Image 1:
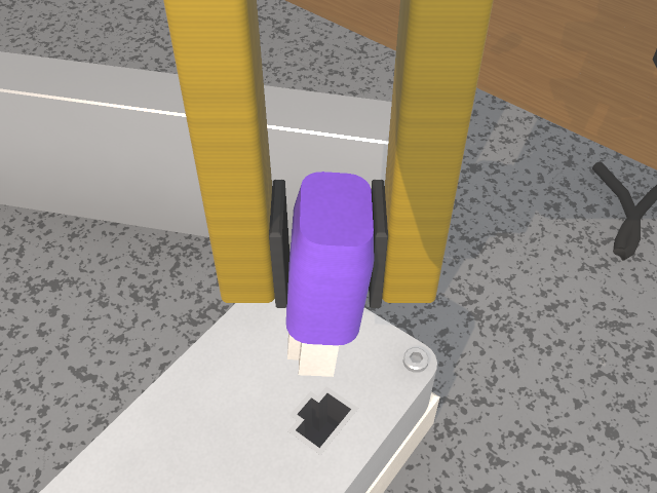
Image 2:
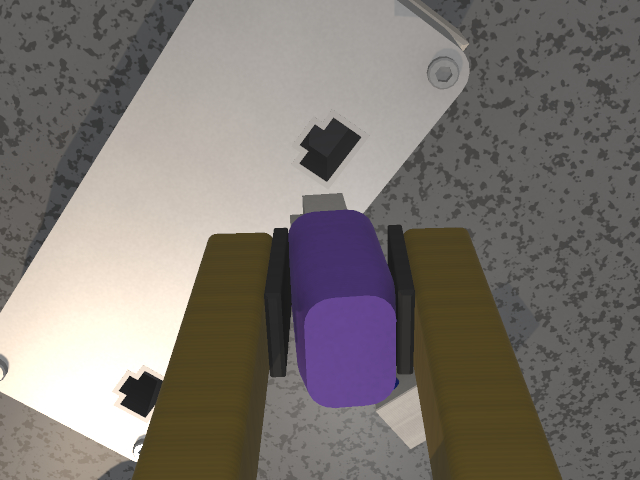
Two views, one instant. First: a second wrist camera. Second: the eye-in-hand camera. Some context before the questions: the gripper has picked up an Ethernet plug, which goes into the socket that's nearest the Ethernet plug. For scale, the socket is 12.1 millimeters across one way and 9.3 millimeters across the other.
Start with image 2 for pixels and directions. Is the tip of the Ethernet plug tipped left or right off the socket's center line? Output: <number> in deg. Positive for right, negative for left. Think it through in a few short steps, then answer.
Tip at [323, 226]
30 mm back along its center line: [342, 315]
If it were straight, that would be at [322, 321]
The difference has a component of 20.6 px right
At about 7.56 px/mm, that's 20.6 / 7.56 = 2.7 mm
Its rear end leans asin(2.7 / 30) = 5° that way, so its tip points left
=> -5
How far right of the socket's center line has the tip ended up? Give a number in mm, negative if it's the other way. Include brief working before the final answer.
Tip at [323, 226], socket at [330, 150]
Gap along the axis ≈ 32.8 mm
Pushed straight in, it lands at [324, 158]
Its miss has a component of 5.9 px left
Scale that way ≈ 4.89 px/mm
Offset = 5.9 / 4.89 = 1.2 mm
=> -1.2
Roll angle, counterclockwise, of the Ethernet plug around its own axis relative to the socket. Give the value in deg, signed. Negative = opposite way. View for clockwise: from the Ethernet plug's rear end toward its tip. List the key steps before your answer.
Across its tip, its midline runs from [297, 227] to [349, 224]
Matched to the socket, that would run from [301, 212] to [344, 239]
So it's rolled about 37° counterclockwise
=> 37
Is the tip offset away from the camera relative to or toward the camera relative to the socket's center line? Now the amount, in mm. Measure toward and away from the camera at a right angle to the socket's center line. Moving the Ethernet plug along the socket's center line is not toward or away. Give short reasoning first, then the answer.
Image 2: tip at [323, 226], socket at [330, 150]
Image 1: tip at [316, 350], socket at [323, 419]
Let g be the gap along the axis, d the offset away from image 2's camera, and s the offset to the right in image 2
s ≈ -1.2 mm
In image 2 it looks 12.6 mm out along the axis: 0.33 g + 0.94 d + 0.01 s = 12.6
In image 1 it looks 13.0 mm out along the axis: 0.45 g - 0.89 d - 0.04 s = 13.0
Solving: g = 32.6 mm, d = 2.0 mm
=> Away, 2.0 mm
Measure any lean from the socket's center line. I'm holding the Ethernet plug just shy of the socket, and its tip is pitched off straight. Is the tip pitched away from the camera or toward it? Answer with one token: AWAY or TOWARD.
AWAY
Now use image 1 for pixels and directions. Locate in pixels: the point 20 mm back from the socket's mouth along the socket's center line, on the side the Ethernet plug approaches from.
[323, 375]
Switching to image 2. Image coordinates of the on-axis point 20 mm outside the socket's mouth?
[330, 187]
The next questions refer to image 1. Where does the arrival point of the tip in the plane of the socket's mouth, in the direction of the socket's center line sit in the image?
[318, 427]
